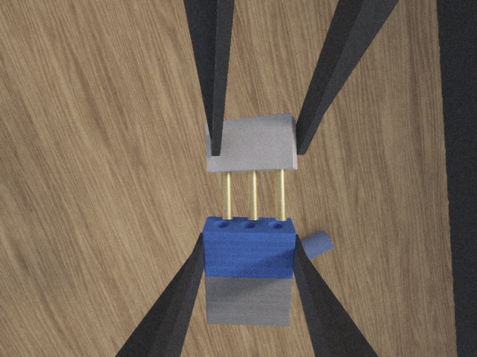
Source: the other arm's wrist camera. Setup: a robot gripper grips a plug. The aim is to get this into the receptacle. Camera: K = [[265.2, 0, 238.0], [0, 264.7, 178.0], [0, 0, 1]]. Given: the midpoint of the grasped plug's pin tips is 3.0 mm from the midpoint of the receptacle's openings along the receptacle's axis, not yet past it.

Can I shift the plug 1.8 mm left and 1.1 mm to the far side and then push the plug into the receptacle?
Not yet. Swing the plug's tail end 2 deg right and 19 deg to the near side, pivoting on its leading end. Roll it 17 deg counterclockwise, as seen from its tail end. Then make that move, and slide it straight in.
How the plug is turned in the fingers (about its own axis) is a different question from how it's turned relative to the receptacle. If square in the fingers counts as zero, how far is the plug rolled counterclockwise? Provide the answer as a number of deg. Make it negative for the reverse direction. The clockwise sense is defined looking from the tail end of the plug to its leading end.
-29
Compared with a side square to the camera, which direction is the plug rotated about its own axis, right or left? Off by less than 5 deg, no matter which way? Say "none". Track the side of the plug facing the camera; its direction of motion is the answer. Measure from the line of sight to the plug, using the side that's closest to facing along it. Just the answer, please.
left
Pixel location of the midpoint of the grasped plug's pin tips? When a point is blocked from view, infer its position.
[253, 219]
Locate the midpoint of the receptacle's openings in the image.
[248, 224]
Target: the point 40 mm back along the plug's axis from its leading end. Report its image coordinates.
[251, 127]
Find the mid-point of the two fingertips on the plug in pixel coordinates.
[256, 151]
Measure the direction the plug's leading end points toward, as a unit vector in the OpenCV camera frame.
[0.02, 1.00, -0.03]
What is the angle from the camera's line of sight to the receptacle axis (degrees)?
63 deg
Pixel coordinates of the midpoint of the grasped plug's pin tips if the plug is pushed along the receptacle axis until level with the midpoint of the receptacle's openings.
[253, 225]
